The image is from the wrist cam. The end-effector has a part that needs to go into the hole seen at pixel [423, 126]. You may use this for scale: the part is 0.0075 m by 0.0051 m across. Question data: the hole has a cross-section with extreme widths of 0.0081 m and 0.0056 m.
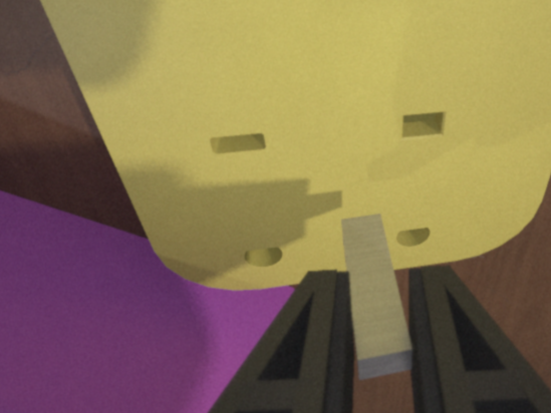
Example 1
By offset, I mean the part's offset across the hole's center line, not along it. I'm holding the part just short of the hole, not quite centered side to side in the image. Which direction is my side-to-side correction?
Rightward.
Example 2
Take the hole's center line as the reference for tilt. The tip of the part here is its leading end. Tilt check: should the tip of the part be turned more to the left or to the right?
right
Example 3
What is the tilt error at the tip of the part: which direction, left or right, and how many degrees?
Left, 2°
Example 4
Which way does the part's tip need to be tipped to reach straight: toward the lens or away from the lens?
Toward the lens, by 4°.
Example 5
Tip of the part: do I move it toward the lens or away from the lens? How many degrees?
Toward the lens, 4°
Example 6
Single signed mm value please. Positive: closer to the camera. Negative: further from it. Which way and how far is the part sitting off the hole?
-12.0
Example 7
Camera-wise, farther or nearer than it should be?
Farther
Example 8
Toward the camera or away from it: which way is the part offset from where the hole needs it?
Away
